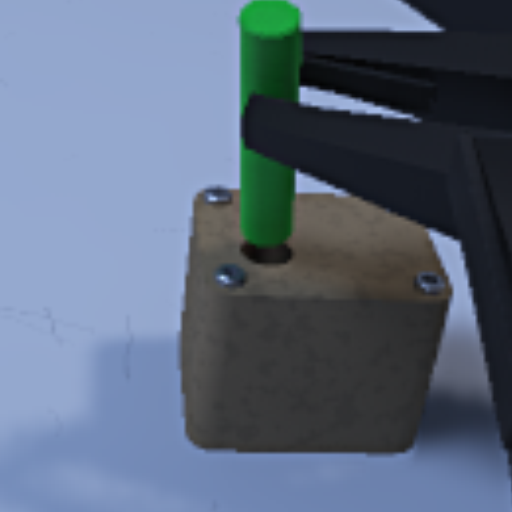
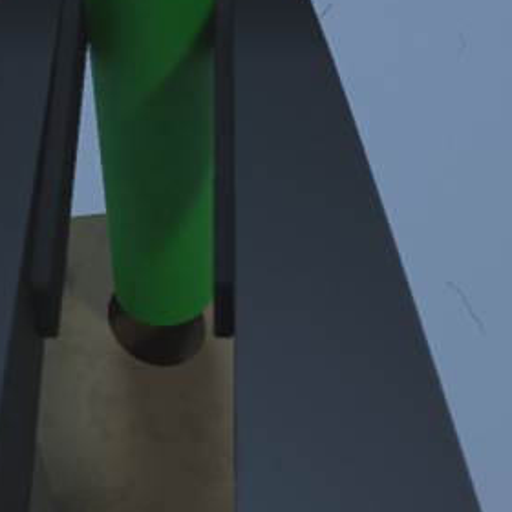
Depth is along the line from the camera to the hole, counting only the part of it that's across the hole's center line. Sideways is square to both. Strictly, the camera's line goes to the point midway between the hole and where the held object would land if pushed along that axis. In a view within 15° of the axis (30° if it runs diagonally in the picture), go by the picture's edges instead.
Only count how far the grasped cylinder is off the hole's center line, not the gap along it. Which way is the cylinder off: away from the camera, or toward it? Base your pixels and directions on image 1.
toward
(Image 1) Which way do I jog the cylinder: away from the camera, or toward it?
away
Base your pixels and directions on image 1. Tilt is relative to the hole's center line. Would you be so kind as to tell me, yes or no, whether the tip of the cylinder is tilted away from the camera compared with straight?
Yes
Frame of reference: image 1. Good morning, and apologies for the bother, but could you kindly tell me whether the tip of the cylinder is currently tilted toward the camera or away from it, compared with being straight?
Away
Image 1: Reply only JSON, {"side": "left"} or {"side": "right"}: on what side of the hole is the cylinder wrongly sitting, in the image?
{"side": "left"}
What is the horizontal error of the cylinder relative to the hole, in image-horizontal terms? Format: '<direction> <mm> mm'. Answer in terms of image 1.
left 1 mm
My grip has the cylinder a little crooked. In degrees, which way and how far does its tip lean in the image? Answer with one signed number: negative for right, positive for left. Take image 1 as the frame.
-4°
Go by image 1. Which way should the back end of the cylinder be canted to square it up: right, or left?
It should be canted right.
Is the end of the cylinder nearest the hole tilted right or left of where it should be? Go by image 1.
right
